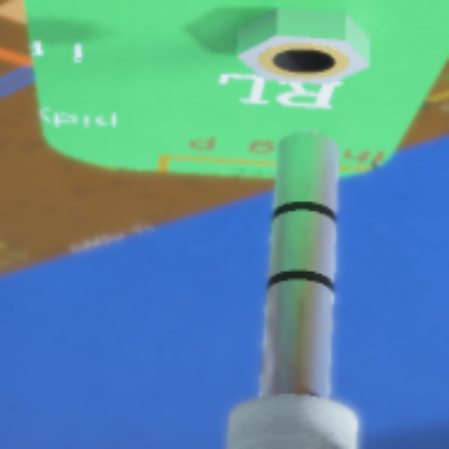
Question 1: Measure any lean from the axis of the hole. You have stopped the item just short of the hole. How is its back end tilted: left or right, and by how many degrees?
Left, 2°
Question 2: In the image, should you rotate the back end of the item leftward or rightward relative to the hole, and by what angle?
Rightward, 2°
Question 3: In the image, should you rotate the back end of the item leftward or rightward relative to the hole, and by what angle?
Rightward, 2°
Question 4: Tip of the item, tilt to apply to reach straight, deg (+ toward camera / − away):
14°
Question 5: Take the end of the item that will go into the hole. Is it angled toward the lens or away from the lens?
Away from the lens
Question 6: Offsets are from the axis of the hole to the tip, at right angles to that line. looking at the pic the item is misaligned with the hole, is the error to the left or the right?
to the right
